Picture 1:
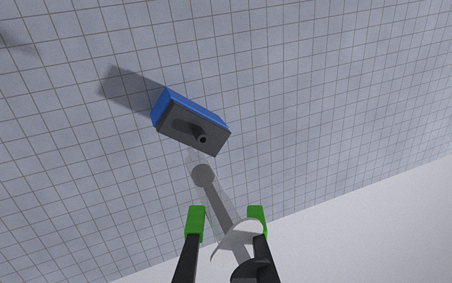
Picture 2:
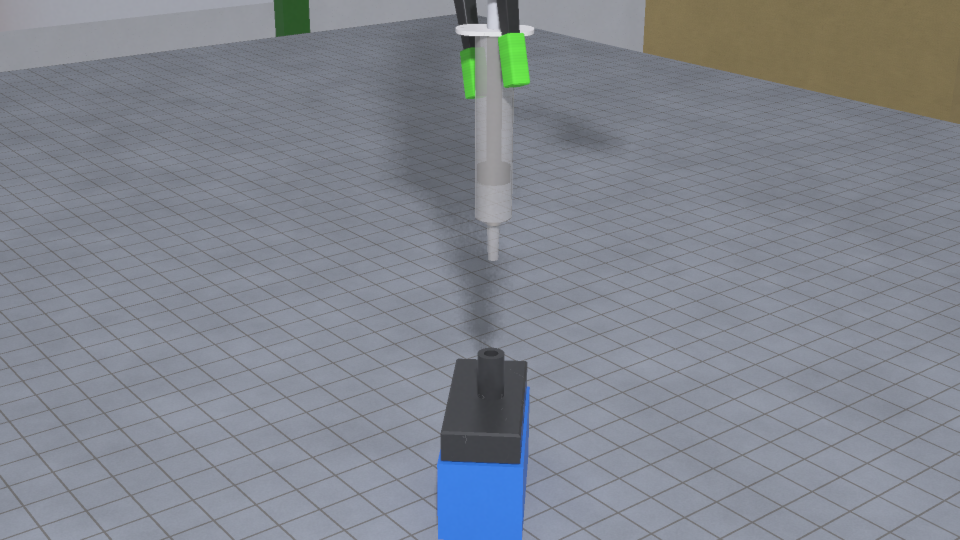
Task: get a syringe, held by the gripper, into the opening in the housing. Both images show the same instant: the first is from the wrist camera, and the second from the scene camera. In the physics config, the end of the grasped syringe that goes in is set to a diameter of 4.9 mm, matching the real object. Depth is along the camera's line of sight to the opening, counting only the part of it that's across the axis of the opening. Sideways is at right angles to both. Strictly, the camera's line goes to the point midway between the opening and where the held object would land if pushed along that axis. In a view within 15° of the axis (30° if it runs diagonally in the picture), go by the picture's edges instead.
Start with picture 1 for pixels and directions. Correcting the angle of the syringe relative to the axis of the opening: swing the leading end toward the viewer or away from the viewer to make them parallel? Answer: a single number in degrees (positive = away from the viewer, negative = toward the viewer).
0

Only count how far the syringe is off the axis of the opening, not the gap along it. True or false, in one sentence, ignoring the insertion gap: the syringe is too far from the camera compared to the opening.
False, it is not too far from the camera.

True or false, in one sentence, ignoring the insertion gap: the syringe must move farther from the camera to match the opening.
True, it must move farther from the camera.
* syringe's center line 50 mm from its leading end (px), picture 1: (210, 191)
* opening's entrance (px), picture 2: (491, 353)
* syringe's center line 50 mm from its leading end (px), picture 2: (494, 133)
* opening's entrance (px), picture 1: (203, 140)
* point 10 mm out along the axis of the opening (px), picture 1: (206, 145)
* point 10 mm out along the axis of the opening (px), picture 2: (491, 329)
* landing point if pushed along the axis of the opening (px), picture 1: (180, 130)
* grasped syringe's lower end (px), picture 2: (493, 259)
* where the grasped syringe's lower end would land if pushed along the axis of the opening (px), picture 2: (492, 330)
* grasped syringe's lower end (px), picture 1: (189, 148)

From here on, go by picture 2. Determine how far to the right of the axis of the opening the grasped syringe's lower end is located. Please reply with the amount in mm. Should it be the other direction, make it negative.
0.5
